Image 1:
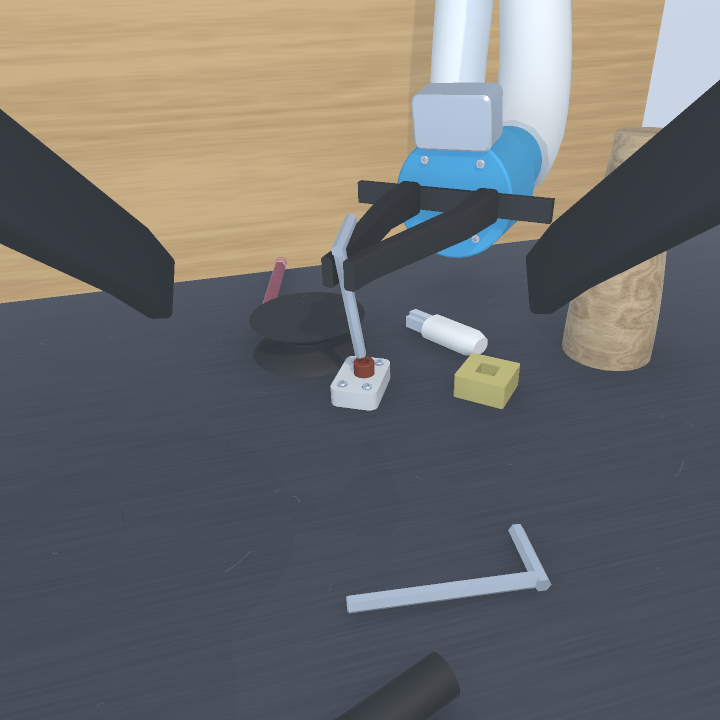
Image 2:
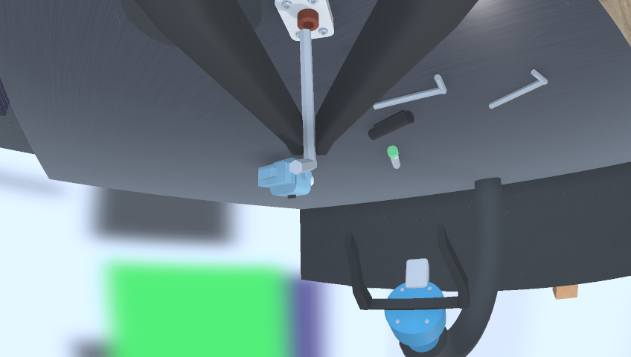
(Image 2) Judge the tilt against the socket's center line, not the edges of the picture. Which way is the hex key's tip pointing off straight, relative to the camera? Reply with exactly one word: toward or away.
toward
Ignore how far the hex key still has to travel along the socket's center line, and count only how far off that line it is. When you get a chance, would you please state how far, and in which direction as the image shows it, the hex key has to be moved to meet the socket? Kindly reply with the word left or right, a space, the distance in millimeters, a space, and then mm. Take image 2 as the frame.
right 1.4 mm
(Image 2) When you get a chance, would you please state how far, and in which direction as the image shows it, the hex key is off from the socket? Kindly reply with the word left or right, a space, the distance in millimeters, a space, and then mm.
left 1.4 mm
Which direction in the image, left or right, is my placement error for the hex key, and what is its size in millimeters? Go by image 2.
Left, 1.4 mm
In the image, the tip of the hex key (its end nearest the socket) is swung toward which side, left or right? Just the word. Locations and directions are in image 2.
left
